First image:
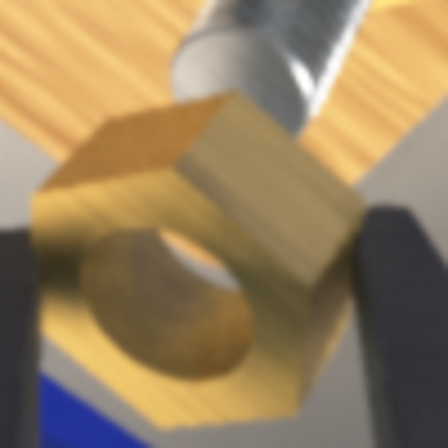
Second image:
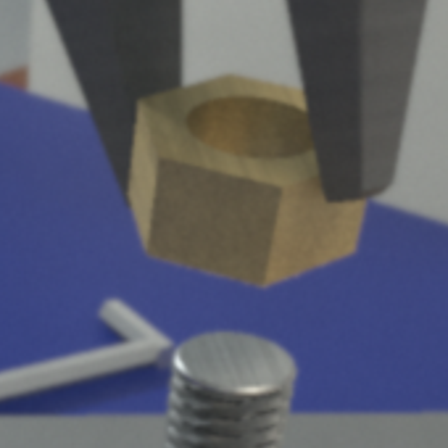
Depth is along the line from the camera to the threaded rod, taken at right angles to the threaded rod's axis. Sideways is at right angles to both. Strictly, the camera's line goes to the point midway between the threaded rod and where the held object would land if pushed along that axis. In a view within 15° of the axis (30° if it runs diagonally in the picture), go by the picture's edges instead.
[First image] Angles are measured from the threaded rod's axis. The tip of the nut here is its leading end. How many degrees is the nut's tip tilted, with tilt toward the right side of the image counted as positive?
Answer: 6°
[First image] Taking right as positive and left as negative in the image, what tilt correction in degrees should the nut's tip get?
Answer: -6°
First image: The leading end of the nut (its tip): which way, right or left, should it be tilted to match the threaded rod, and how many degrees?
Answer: Left, 6°
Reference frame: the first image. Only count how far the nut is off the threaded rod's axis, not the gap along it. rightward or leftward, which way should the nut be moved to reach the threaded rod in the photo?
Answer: leftward
